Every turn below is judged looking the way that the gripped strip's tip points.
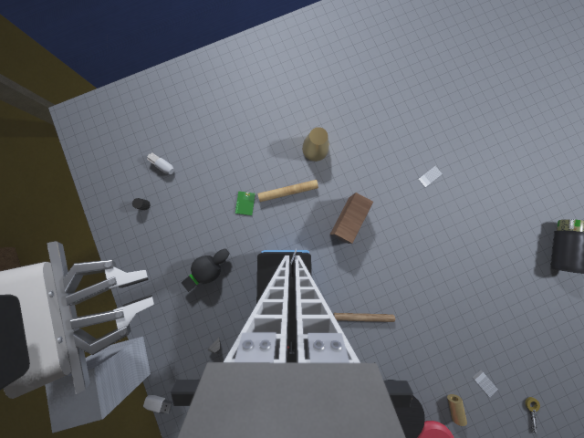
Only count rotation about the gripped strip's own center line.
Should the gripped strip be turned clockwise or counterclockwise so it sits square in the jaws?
Counterclockwise
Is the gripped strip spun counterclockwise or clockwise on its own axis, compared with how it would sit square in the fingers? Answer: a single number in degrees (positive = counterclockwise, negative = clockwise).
-20
